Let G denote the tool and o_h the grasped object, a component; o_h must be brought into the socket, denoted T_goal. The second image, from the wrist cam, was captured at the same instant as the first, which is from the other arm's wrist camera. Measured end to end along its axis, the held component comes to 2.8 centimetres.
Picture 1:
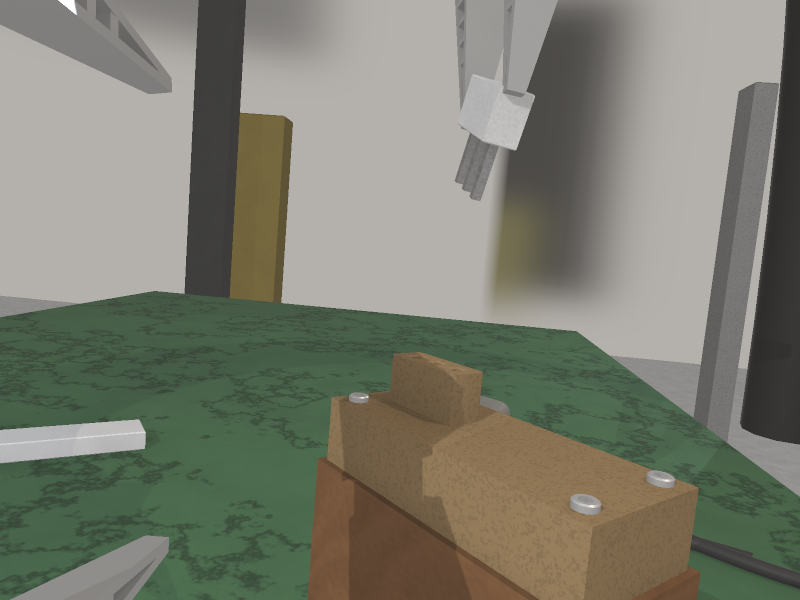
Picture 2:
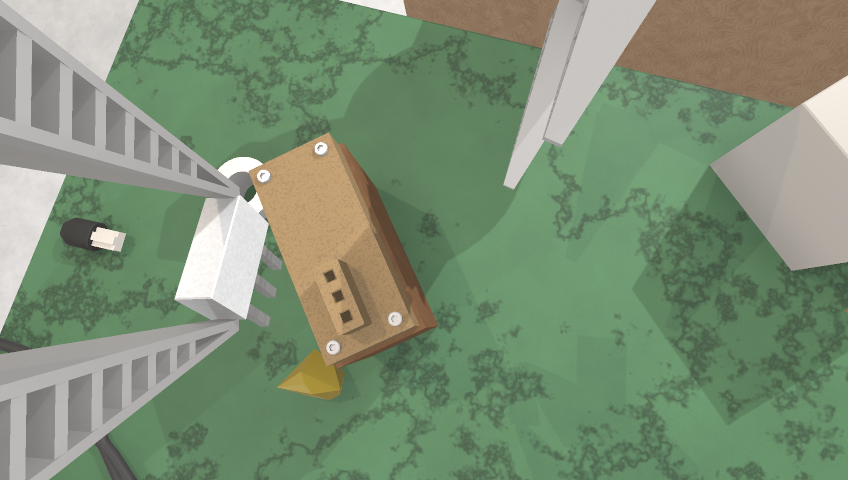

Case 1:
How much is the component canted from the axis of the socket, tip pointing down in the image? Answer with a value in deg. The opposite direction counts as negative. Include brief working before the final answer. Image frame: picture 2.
Tip at (271, 293)
20 mm back along its center line: (229, 260)
If it were straight, that would be at (235, 288)
The difference has a component of 26.3 px up in the image
At about 4.4 px/mm, that's 26.3 / 4.4 = 6.0 mm
Its back end leans asin(6.0 / 20) = 17° that way, so its tip points down in the image
Answer: 17
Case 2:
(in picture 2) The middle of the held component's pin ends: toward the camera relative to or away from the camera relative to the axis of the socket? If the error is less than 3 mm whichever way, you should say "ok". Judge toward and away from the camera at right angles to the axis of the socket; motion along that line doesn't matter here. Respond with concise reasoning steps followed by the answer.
Picture 2: tip at (271, 293), socket at (337, 296)
Picture 1: tip at (466, 190), socket at (436, 362)
Let g be the gap along the axis, d the offset away from picture 2's camera, and s the offset downward in picture 2
s ≈ 2.1 mm
In picture 2 it looks 17.2 mm out along the axis: 0.28 g + 0.96 d - 0.02 s = 17.2
In picture 1 it looks 46.7 mm out along the axis: 0.98 g + 0.03 d + 0.2 s = 46.7
Solving: g = 47.1 mm, d = 4.2 mm
Answer: Away
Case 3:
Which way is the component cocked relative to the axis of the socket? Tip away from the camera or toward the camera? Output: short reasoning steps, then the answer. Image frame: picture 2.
Tip at (271, 293)
20 mm back along its center line: (229, 260)
If it were straight, that would be at (235, 288)
The difference has a component of 14.1 px away from the camera
At about 4.12 px/mm, that's 14.1 / 4.12 = 3.4 mm
Its back end leans asin(3.4 / 20) = 10° that way, so its tip points toward the camera
Answer: Toward
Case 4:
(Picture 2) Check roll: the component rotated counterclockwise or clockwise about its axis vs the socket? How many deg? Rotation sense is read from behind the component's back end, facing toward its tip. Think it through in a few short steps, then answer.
Across its tip, its midline runs from (264, 326) to (278, 262)
Matched to the socket, that would run from (278, 323) to (265, 265)
So it's rolled about 25° clockwise
Answer: Clockwise, 25 deg
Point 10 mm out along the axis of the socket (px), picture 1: (439, 326)
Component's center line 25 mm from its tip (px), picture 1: (497, 96)
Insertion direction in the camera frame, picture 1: [-0.08, 0.99, 0.10]
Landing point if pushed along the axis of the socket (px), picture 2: (325, 300)
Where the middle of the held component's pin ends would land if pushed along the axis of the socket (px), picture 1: (450, 362)
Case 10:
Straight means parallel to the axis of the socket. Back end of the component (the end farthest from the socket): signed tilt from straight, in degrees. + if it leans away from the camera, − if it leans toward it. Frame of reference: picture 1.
-16°
